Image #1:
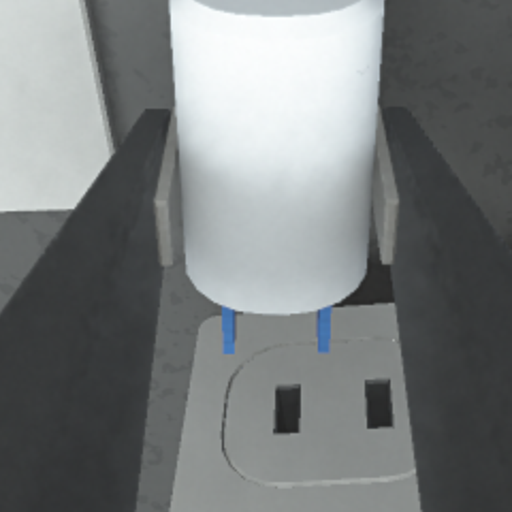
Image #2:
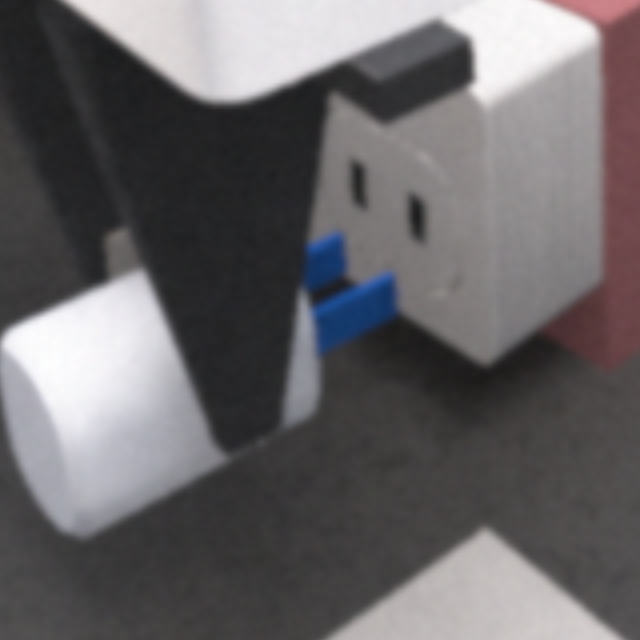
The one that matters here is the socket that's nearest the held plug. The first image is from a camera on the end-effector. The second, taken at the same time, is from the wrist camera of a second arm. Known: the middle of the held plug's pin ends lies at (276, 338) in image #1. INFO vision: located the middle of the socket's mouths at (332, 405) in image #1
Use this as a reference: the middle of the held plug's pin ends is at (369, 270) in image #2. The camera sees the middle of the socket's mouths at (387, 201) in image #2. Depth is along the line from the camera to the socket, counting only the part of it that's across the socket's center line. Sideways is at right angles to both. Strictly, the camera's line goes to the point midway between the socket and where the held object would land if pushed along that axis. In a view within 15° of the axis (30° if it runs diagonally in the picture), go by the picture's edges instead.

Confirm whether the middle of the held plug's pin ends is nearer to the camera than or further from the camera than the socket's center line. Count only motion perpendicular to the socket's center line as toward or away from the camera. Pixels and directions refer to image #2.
nearer
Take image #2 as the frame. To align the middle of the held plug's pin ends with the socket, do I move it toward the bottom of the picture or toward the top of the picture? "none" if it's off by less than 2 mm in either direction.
up
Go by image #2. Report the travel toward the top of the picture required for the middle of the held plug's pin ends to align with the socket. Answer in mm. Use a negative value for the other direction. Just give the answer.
+7
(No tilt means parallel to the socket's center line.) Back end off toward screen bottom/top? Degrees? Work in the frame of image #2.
Toward screen top, 5°
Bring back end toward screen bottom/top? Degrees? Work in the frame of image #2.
Toward screen bottom, 5°
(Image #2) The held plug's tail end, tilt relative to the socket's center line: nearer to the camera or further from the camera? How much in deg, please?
6° further
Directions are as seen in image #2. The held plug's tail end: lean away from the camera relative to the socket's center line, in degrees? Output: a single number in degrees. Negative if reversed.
+6
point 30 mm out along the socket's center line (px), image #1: (307, 237)
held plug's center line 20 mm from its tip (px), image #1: (276, 221)
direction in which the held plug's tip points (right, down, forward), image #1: [-0.01, 0.87, 0.49]
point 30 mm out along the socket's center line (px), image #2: (233, 295)
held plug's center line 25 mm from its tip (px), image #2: (223, 344)
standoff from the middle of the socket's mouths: 10 mm
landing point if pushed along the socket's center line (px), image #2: (419, 238)
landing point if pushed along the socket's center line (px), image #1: (285, 390)
